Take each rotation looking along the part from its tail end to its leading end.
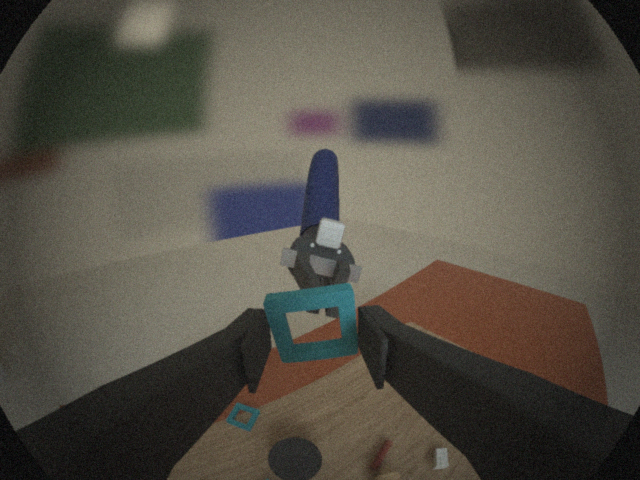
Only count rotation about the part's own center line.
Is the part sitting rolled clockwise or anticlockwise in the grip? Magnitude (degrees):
anticlockwise, 7°
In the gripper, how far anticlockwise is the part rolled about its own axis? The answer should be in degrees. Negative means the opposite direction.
+7
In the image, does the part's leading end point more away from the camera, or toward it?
away
